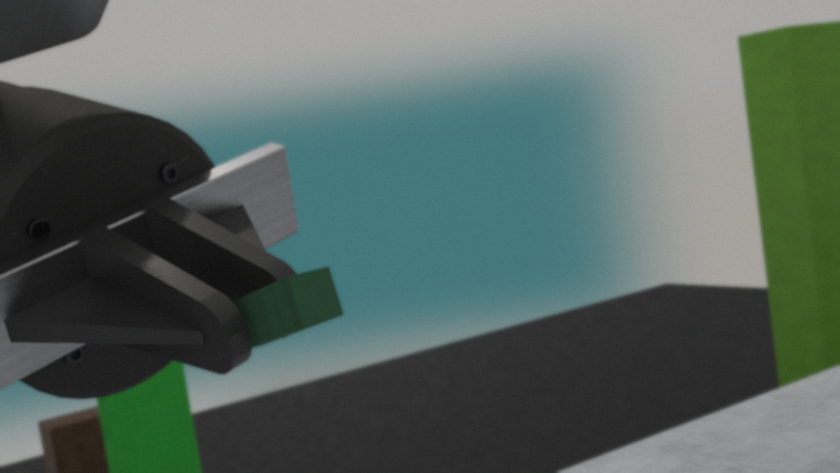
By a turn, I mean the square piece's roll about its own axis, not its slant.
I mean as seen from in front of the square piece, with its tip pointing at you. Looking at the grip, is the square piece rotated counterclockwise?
No
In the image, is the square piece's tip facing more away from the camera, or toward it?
Toward
